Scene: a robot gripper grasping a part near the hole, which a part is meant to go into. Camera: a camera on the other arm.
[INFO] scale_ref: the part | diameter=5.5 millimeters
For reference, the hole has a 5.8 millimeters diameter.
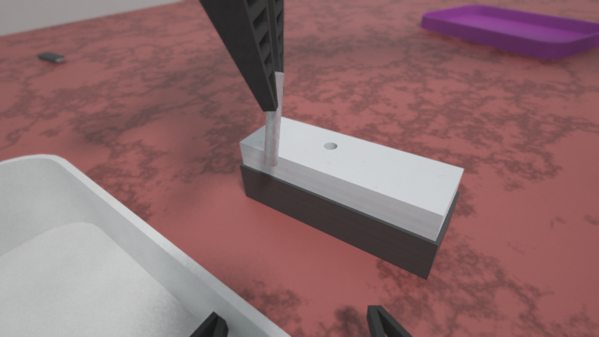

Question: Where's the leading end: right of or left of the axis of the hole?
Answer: left
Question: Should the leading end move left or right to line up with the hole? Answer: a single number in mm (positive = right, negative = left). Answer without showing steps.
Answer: +24.8
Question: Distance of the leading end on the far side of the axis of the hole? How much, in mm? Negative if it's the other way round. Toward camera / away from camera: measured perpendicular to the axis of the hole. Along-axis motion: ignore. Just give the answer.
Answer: -11.3
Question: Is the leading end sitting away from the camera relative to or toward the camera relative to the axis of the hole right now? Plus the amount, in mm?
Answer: toward, 11.3 mm
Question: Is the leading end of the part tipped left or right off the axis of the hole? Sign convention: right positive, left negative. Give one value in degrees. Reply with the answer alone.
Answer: -8.6
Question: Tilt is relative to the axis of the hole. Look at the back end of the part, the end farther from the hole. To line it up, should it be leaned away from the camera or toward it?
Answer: Toward it
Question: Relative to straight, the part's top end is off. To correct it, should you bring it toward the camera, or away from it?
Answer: toward
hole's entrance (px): (330, 146)
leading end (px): (270, 163)
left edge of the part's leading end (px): (263, 162)
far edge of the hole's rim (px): (329, 142)
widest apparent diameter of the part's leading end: 14 px
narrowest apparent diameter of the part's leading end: 7 px
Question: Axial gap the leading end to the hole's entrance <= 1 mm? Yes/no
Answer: yes
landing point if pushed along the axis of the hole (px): (270, 164)
